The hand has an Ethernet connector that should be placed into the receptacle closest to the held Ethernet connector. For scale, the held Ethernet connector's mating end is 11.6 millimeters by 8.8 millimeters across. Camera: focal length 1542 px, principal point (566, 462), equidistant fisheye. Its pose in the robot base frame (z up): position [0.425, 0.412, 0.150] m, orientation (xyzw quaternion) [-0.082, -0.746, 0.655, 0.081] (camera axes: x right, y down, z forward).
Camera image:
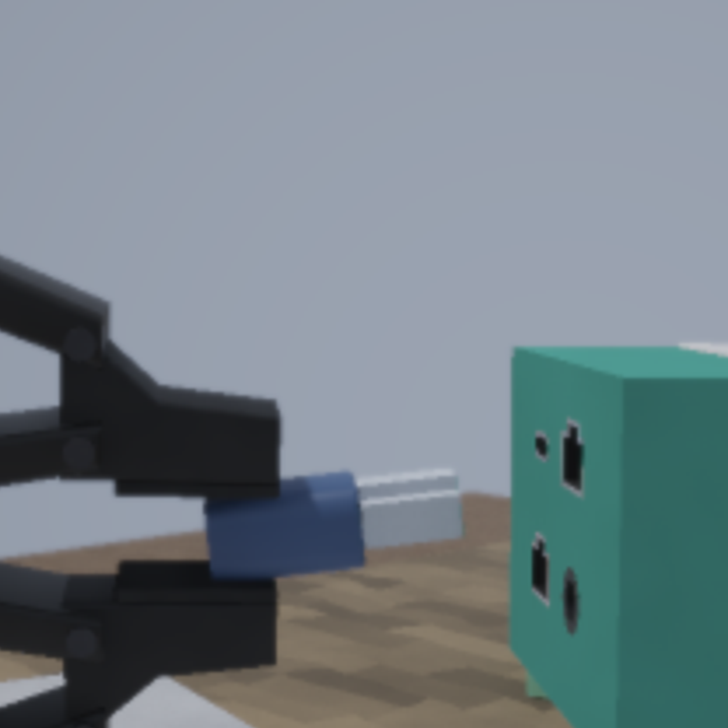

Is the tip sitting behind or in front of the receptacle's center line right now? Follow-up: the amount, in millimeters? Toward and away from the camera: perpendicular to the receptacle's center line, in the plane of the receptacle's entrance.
Hard to tell from this view: somewhere between 7 mm in front and 3 mm behind. I'd look again from closer, or from another side.

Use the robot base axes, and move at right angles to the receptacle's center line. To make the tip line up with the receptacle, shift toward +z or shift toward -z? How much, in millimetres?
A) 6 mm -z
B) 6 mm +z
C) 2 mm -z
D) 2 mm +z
B

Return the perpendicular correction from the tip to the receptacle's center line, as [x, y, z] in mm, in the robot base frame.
[0.0, -1.6, 6.1]

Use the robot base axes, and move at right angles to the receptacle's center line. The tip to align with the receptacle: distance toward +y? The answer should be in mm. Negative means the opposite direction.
-2

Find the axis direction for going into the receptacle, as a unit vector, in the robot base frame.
[-1.00, 0.00, 0.00]

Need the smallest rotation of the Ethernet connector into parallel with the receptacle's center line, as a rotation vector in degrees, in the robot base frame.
[0, -6, 2]

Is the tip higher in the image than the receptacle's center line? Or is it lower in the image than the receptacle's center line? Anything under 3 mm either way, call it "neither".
Lower

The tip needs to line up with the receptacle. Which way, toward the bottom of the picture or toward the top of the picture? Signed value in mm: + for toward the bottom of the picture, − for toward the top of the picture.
-6

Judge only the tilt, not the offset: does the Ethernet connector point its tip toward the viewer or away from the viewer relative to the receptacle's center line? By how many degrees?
Toward, 3°
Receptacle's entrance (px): (572, 463)
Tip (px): (457, 506)
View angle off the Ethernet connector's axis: 84°
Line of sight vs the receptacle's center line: 77°
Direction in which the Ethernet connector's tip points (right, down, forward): [0.98, -0.11, 0.17]
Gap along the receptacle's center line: 18 mm
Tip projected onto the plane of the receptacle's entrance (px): (574, 503)
